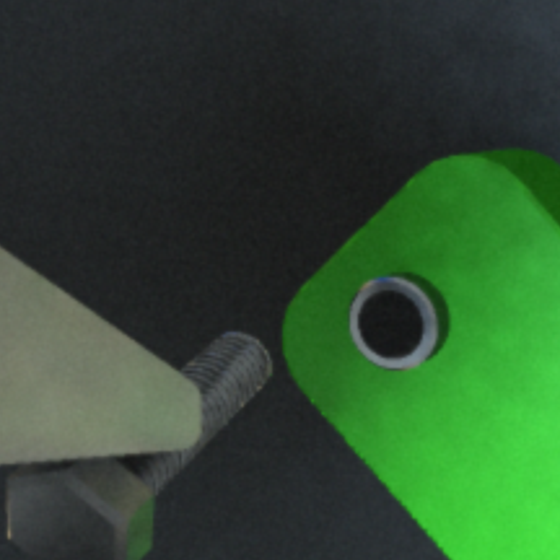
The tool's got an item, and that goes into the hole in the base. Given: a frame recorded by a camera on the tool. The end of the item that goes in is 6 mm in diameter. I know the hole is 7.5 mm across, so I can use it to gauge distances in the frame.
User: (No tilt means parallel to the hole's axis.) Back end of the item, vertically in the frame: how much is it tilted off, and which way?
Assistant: 14°, down
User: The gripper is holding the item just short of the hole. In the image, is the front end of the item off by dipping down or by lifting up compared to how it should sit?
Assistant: up
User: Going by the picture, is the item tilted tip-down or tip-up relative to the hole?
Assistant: tip-up
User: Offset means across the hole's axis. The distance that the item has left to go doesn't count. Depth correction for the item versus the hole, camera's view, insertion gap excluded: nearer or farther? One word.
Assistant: nearer
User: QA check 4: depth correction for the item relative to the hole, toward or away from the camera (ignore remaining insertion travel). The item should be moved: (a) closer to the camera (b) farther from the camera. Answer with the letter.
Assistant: a
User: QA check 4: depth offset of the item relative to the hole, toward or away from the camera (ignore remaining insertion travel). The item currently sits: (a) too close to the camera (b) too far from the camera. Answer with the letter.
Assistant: b
